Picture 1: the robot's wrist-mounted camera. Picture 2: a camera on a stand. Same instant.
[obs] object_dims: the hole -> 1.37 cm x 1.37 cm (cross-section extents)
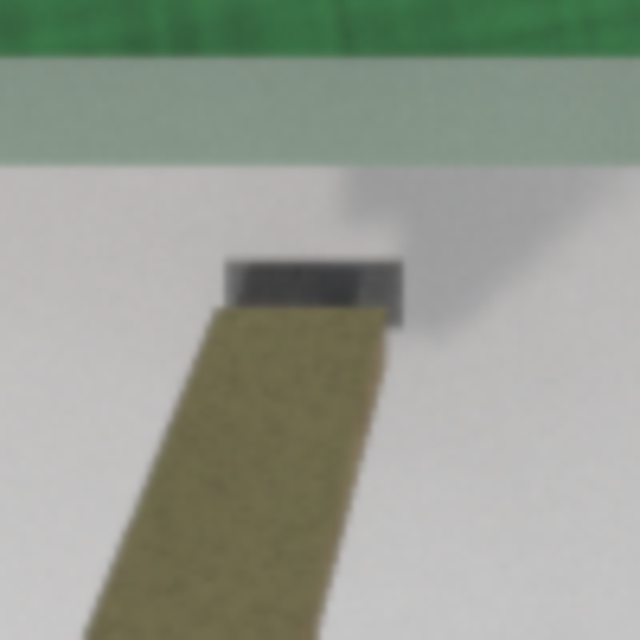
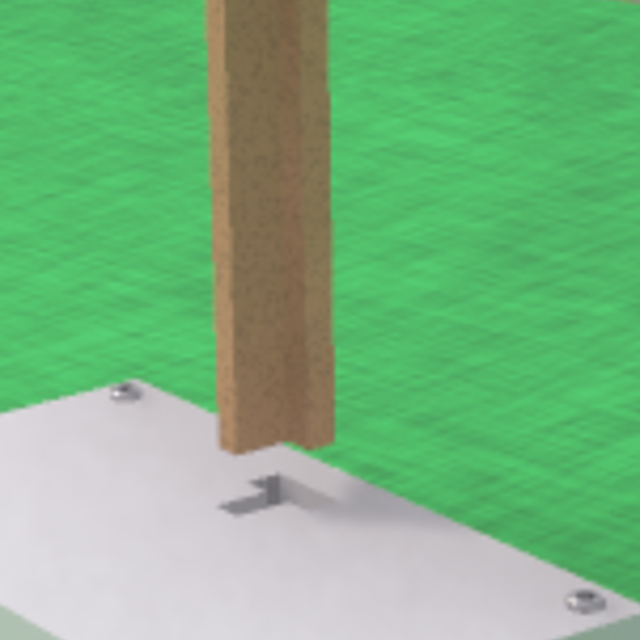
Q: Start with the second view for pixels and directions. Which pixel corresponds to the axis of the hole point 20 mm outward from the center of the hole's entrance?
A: (265, 357)

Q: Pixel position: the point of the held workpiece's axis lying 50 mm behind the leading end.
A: (258, 73)

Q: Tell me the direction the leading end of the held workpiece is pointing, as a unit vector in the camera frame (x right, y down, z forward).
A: [0.08, 0.93, 0.35]

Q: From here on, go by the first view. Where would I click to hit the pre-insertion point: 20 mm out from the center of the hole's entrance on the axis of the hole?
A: (279, 461)

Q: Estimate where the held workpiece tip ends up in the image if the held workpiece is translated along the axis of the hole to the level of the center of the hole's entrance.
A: (314, 350)

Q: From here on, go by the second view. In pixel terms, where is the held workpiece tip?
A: (266, 442)

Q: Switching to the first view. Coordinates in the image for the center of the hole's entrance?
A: (314, 349)

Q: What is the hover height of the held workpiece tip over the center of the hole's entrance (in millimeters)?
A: 8.1 mm

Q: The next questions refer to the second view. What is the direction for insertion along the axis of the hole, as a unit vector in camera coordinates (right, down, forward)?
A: [0.08, 0.93, 0.35]

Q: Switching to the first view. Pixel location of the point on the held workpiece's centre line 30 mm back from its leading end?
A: (241, 584)

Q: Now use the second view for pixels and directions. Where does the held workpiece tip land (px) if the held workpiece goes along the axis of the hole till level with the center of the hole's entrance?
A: (268, 499)

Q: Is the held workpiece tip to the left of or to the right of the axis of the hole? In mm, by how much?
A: 0.0 mm

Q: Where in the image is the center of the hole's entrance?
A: (268, 499)

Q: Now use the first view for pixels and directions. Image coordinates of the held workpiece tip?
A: (300, 393)
